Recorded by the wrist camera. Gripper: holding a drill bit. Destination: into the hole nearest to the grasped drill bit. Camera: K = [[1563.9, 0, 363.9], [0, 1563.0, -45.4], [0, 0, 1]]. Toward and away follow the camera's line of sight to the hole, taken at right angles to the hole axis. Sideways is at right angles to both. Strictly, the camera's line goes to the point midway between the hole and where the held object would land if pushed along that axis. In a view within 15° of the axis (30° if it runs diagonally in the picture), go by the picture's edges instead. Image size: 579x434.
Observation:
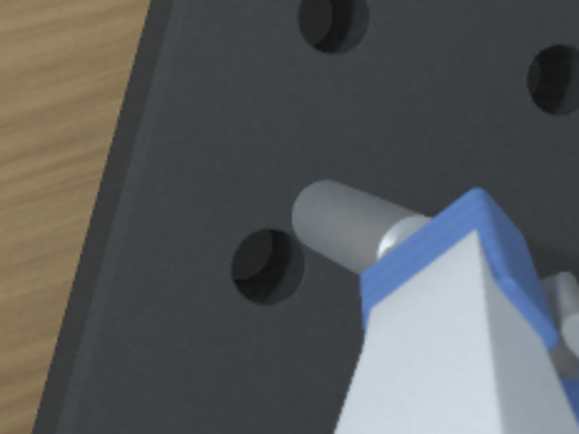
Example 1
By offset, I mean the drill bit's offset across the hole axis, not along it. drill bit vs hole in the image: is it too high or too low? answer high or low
high
